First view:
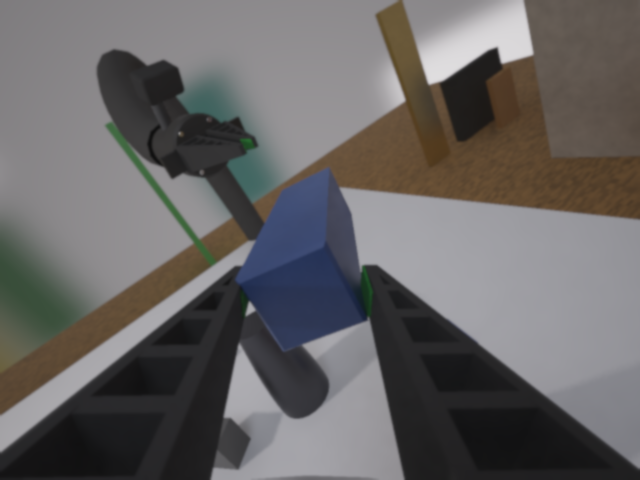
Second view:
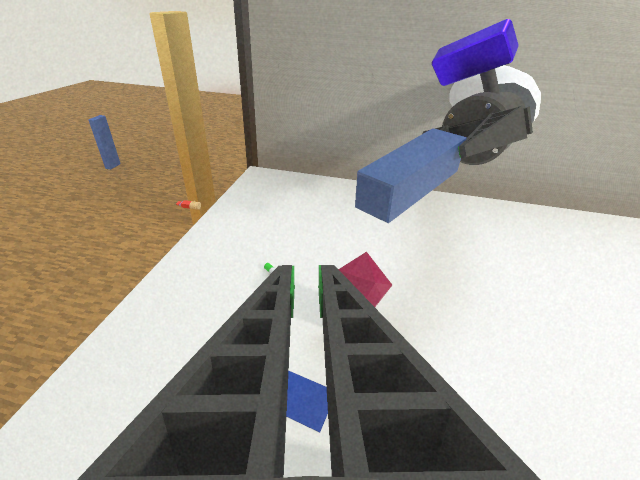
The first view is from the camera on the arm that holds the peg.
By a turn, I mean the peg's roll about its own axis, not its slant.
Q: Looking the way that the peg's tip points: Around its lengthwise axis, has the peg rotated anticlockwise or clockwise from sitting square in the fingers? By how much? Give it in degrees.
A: 27.0° anticlockwise
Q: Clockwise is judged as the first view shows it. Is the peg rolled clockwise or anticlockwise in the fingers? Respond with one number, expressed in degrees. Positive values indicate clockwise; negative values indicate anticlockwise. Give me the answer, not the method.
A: -27.0
